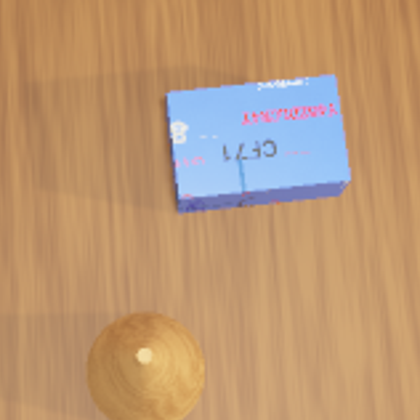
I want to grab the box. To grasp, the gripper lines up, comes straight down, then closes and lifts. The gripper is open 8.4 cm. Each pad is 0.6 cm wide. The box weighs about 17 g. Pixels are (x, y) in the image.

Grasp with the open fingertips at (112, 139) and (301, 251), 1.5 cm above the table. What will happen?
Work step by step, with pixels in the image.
Way in: clear.
The fingers overlap it by 1.1 cm from their tips.
They meet a corner or a slope.
That's too steep for friction to hold.
Answer: It slips out as the fingers close.
